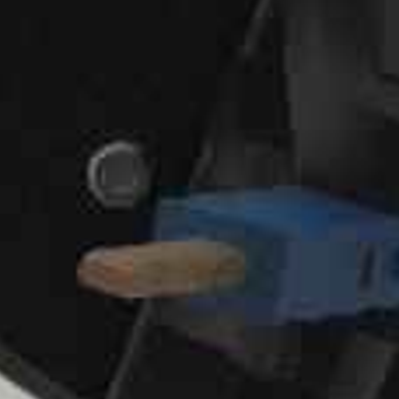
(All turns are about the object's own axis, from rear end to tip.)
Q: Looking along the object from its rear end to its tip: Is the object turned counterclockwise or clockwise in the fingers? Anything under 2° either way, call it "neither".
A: clockwise

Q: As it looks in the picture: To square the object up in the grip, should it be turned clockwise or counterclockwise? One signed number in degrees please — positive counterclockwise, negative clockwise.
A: -13
